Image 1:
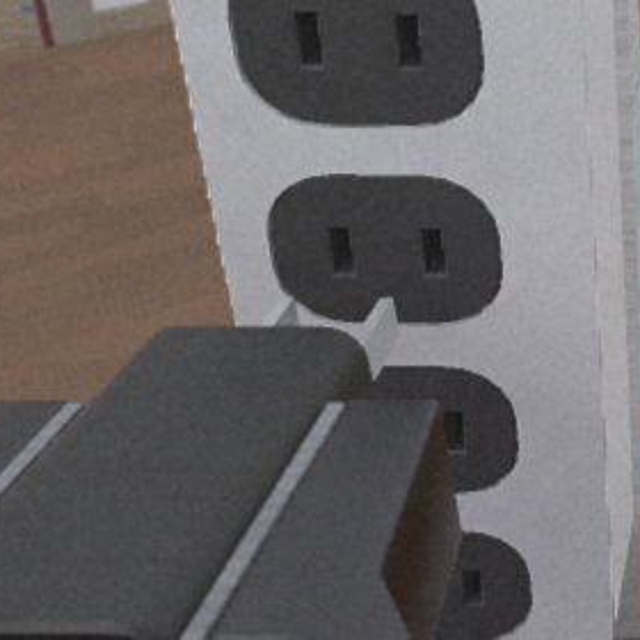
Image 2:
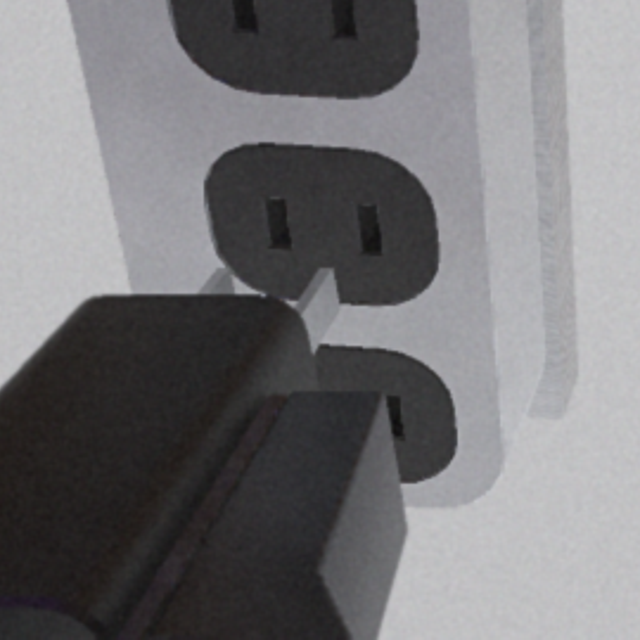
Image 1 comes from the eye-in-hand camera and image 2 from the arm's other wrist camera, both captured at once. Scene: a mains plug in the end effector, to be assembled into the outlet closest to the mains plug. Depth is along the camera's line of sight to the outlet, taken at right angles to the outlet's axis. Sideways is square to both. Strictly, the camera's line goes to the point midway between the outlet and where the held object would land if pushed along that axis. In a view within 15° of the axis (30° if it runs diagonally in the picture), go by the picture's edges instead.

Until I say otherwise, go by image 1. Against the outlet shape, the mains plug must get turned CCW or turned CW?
CW

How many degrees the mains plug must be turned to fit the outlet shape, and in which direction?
2° clockwise

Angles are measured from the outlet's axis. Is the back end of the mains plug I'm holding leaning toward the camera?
No.

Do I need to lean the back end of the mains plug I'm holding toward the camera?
Yes.

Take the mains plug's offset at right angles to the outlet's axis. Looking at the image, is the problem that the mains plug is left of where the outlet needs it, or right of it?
It's left of it.

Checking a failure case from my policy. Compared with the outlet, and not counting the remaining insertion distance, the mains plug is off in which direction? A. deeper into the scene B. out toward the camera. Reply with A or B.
A

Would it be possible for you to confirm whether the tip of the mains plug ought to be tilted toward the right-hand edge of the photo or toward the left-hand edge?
It ought to be tilted toward the left-hand edge.

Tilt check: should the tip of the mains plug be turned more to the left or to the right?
left

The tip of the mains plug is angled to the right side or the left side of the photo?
It is angled to the right side.
